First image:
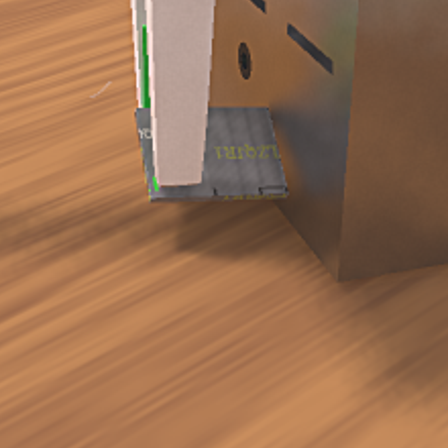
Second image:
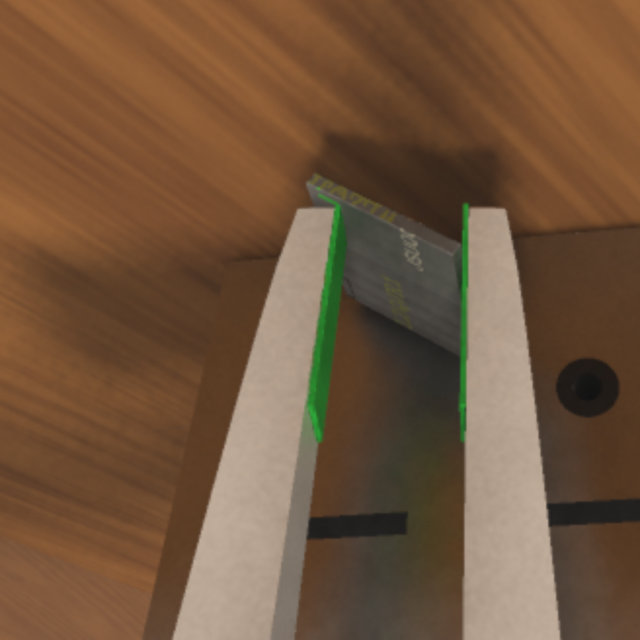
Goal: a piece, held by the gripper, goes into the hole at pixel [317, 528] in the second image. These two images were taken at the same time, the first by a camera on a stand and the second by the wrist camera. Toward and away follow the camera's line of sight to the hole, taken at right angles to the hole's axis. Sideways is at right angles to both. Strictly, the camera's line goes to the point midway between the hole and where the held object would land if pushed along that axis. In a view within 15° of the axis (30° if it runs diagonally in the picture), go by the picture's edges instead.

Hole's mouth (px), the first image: (309,47)
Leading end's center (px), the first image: (277,151)
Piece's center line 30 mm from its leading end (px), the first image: (150,154)
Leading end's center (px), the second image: (411,323)
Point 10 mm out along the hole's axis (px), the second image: (298,497)
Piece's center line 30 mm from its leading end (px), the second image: (383,219)
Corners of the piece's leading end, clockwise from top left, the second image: (354,285), (480,352), (473,363), (346,295)
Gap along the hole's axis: 1.3 mm
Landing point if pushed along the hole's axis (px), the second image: (413,327)
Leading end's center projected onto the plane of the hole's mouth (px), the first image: (282,150)

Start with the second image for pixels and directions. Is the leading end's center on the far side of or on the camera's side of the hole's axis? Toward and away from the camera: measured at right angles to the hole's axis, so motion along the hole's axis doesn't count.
Far side

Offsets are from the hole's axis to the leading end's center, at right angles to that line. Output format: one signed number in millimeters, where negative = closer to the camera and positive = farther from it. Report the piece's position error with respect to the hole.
21.1

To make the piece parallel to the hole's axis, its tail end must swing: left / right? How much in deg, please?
Left, 1°

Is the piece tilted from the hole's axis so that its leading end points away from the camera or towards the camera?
Away

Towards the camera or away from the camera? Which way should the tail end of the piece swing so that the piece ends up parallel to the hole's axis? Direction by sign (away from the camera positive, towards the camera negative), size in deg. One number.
6

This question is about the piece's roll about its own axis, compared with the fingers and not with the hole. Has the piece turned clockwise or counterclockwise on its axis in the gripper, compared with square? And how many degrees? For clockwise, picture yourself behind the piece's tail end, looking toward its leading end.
Clockwise, 31°

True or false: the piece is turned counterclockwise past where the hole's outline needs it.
False

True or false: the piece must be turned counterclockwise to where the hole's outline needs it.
True

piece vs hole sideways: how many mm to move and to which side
24.3 mm, left

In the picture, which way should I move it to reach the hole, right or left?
left

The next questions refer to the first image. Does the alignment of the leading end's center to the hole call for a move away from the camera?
No

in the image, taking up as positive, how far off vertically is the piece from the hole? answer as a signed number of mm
-22.0 mm

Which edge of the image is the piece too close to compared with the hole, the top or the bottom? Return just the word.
bottom
